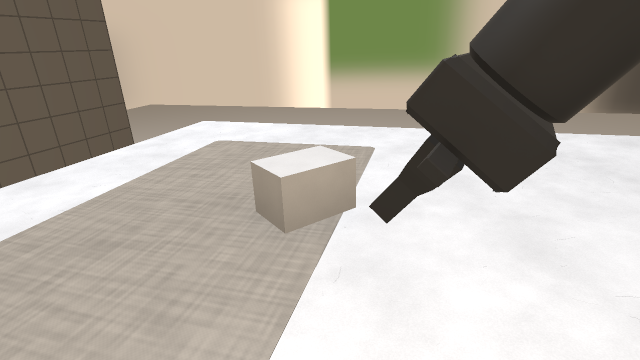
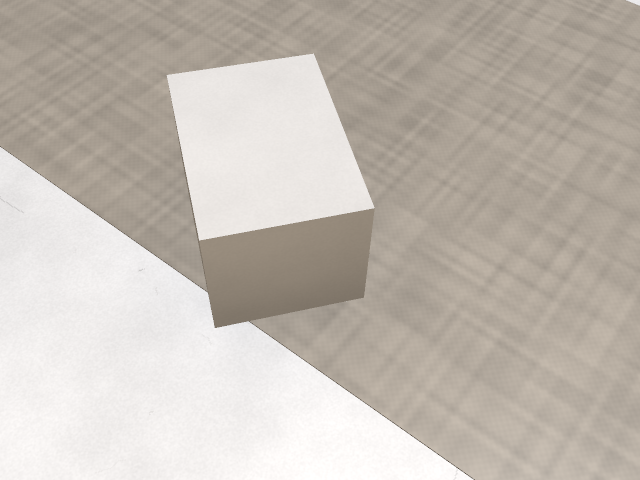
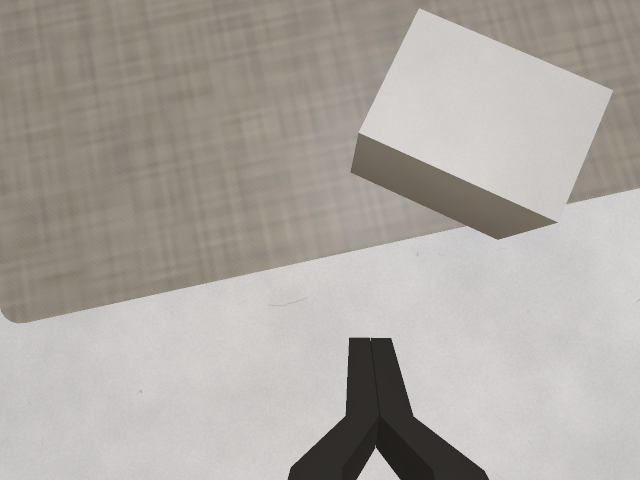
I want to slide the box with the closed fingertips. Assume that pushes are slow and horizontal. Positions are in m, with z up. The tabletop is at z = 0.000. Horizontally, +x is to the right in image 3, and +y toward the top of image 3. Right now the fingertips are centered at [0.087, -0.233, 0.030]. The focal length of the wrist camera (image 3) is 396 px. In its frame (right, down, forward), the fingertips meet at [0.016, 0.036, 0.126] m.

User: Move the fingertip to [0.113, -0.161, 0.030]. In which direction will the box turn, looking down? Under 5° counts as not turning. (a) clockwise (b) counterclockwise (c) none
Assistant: a

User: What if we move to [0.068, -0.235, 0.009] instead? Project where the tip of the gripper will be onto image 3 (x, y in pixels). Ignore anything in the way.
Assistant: [311, 349]

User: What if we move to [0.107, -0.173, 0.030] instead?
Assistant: [426, 168]

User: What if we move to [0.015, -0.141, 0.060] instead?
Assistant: [110, 24]

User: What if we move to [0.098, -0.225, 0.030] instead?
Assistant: [403, 327]
